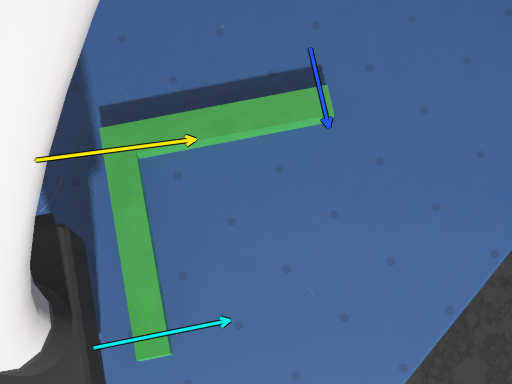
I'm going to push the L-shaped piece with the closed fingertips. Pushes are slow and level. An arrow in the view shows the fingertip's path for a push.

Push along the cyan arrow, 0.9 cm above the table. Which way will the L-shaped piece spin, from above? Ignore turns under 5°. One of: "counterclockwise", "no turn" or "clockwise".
counterclockwise

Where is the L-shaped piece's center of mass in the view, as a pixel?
(181, 183)
